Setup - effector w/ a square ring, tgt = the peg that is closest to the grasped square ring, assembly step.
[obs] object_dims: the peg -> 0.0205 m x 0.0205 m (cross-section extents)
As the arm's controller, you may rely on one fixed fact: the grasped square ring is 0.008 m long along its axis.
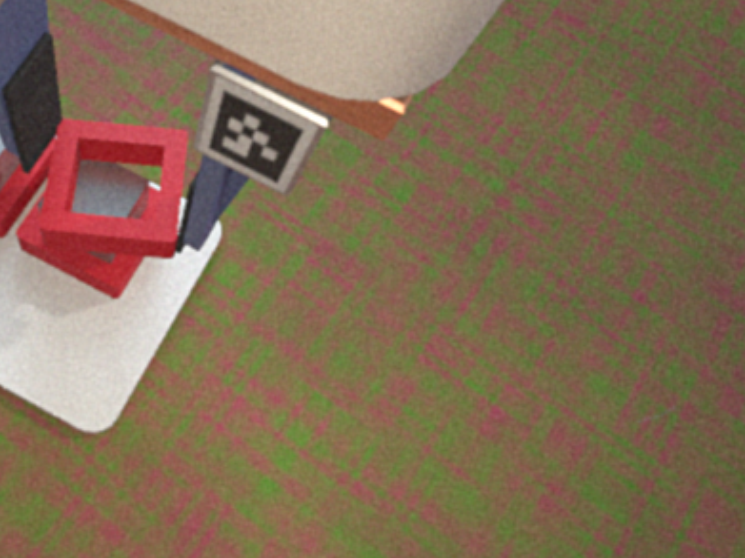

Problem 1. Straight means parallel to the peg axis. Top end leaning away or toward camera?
away
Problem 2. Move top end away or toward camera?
toward
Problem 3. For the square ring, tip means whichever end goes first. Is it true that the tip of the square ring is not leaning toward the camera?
No
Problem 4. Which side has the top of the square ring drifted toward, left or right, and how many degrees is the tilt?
Left, 3°
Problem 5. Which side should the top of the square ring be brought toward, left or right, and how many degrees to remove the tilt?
Right, 3°
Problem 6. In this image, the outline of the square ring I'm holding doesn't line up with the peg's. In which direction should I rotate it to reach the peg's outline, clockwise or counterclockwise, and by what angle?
Clockwise, 22°.
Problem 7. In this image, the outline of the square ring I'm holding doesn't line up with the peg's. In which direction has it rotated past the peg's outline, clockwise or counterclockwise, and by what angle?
Counterclockwise, 22°.
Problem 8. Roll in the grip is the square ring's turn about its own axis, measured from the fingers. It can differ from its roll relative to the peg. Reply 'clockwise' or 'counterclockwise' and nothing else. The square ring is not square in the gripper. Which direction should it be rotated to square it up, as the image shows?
clockwise
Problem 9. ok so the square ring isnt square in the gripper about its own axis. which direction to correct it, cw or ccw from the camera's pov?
cw
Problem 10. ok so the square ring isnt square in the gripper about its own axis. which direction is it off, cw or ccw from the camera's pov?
ccw
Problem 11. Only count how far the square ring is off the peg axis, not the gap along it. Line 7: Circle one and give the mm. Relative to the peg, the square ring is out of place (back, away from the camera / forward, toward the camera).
Forward, toward the camera, 2.7 mm
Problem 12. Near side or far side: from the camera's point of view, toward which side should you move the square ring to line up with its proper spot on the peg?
Far side
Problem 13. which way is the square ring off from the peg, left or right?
right
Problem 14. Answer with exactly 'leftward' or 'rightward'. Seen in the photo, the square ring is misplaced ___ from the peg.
rightward
